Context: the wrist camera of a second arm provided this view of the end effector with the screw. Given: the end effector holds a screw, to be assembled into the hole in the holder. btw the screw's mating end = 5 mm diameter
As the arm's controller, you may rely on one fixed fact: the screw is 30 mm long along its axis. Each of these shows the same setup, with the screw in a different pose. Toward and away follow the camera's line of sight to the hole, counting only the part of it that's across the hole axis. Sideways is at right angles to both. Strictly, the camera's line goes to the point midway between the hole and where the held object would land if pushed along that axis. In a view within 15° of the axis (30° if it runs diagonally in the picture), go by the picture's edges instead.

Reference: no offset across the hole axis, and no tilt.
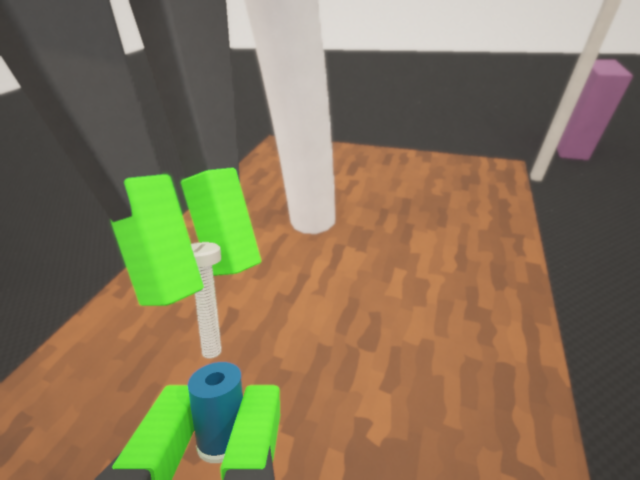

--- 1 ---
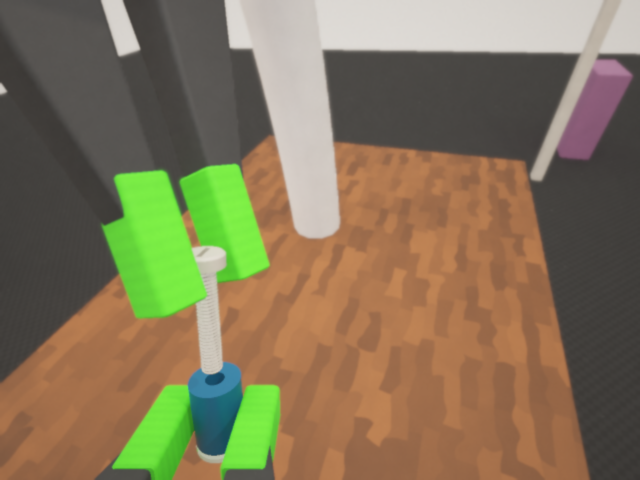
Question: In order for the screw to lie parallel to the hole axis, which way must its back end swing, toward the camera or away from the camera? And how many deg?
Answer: 0 degrees

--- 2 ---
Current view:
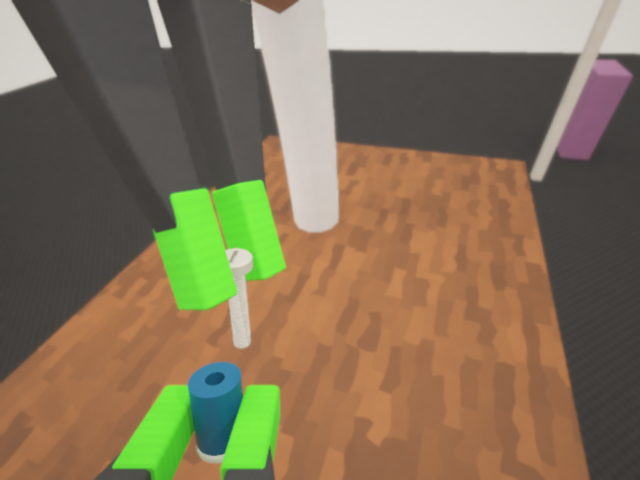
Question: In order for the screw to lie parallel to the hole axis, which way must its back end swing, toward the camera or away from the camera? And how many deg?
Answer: Away, 10 degrees

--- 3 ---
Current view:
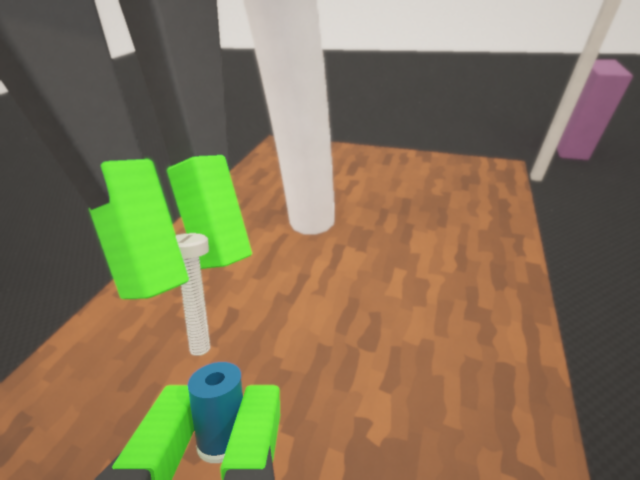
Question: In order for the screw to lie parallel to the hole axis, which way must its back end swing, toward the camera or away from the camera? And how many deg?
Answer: 0 degrees

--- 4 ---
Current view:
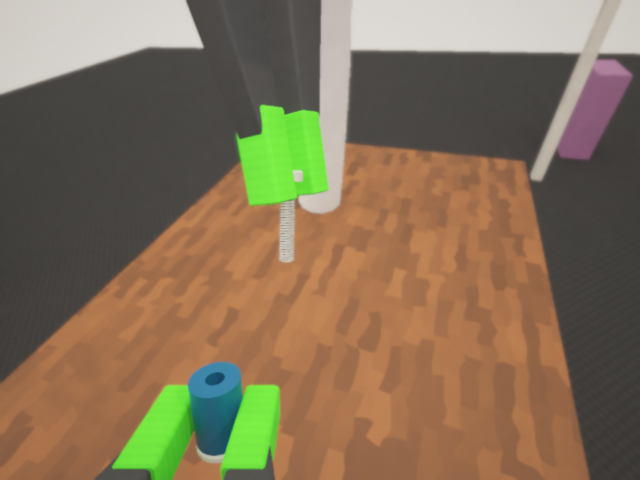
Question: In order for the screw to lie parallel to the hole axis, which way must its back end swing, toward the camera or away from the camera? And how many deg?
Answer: Toward, 4 degrees

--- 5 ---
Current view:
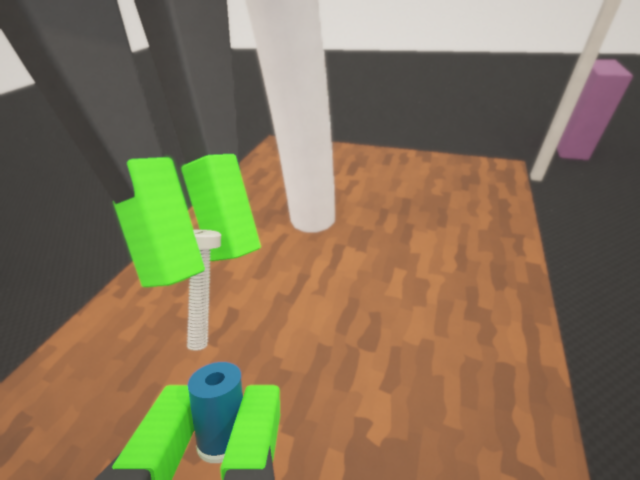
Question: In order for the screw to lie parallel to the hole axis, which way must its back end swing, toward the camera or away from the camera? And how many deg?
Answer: Toward, 6 degrees

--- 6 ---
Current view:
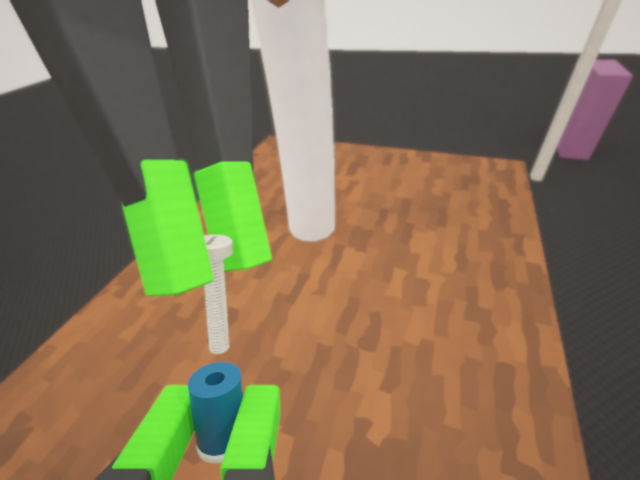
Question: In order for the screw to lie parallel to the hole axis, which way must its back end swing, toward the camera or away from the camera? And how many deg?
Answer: Away, 2 degrees

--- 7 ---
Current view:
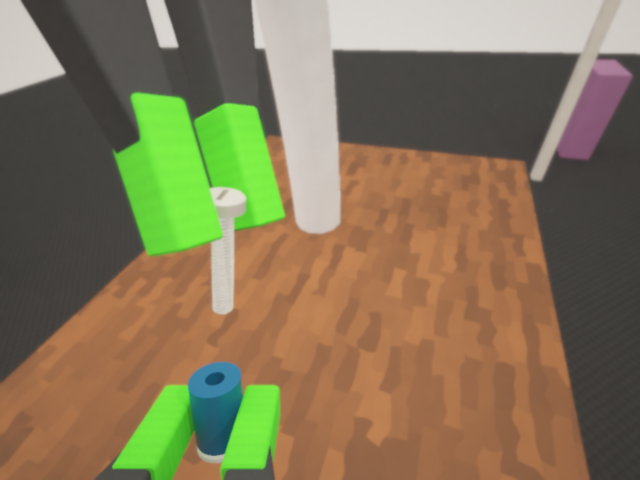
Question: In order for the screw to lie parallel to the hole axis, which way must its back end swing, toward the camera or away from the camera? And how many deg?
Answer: Away, 13 degrees
